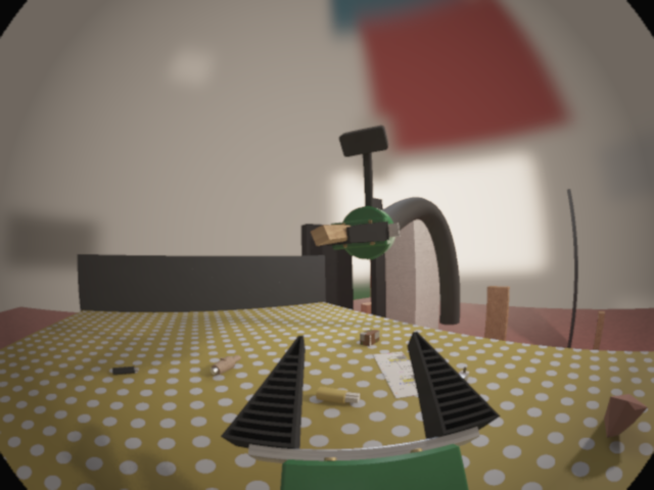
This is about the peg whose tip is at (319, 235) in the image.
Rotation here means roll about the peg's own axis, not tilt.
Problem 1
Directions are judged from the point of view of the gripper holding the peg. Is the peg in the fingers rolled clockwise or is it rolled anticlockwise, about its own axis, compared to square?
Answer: Clockwise

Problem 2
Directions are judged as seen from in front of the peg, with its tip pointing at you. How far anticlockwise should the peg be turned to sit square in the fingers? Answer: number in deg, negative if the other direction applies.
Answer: -19
